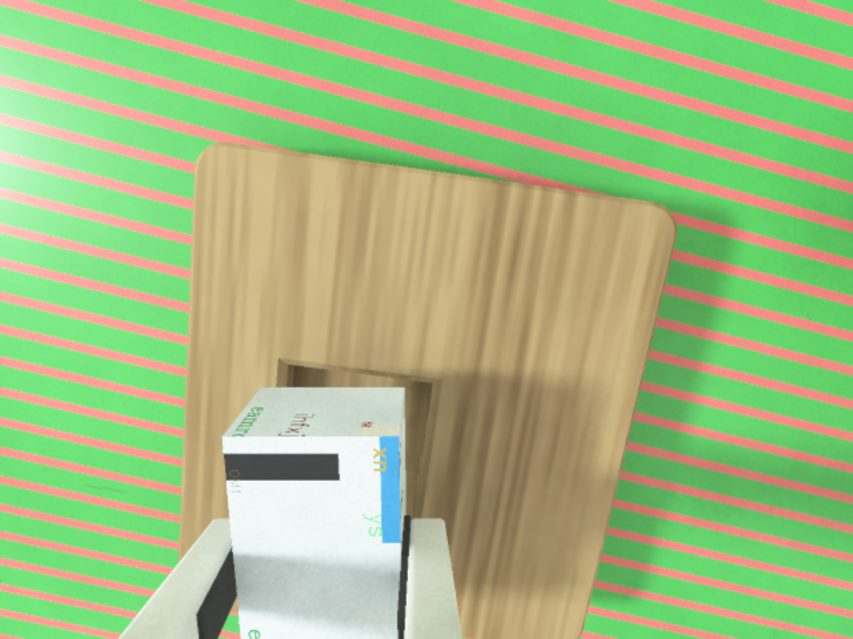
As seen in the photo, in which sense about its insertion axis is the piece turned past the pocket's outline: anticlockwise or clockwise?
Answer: anticlockwise

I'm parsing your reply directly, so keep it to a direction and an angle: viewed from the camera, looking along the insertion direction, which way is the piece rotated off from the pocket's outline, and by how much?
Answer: counterclockwise 8°

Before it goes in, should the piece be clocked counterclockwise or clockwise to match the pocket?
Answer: clockwise

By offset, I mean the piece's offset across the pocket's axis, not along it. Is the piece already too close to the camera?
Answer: Yes
